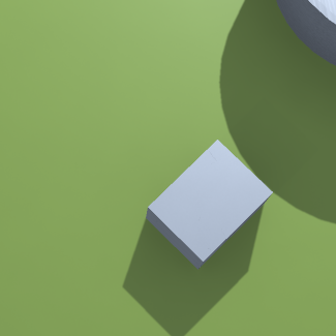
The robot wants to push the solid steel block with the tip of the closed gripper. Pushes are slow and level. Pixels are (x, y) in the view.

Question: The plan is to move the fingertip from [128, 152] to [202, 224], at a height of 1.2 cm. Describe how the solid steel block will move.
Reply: It slides, and turns counterclockwise by about 40° (seen from above).
